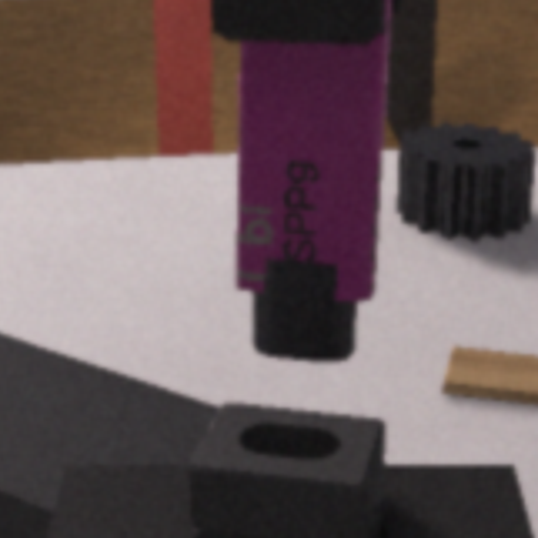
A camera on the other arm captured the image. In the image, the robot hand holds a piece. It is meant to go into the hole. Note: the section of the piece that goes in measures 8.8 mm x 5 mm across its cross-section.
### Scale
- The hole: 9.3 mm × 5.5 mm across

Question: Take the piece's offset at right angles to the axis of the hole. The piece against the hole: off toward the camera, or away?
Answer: toward the camera
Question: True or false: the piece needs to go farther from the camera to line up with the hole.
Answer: True
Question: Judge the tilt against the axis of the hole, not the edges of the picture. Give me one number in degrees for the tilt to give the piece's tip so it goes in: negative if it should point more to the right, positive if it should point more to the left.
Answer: -2°
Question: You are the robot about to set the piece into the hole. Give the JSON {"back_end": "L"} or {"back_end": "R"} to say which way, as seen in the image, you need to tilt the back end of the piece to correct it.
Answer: {"back_end": "L"}
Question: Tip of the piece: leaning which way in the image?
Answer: Left
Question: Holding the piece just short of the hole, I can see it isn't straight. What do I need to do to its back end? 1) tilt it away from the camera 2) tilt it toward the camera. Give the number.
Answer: 2
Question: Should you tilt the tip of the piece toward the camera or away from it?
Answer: away
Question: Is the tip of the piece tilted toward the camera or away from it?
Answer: toward
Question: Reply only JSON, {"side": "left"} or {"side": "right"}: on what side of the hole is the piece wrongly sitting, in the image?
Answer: {"side": "right"}
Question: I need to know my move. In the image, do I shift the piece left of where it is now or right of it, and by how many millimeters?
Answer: Left of it, 1.3 mm
